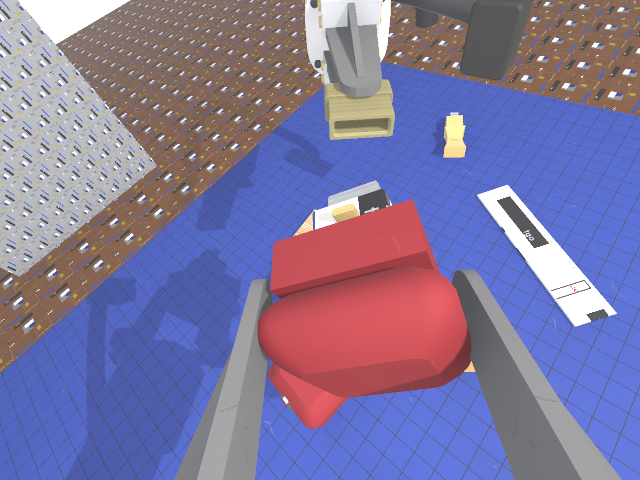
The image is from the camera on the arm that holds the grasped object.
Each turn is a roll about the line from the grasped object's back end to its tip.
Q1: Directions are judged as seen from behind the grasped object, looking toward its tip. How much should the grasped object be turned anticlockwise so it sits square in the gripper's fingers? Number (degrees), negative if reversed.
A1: -22.3

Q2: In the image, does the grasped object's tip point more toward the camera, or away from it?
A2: away

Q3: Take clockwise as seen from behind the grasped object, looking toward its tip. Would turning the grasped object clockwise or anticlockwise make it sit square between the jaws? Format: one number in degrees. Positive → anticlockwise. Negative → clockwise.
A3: -22.3
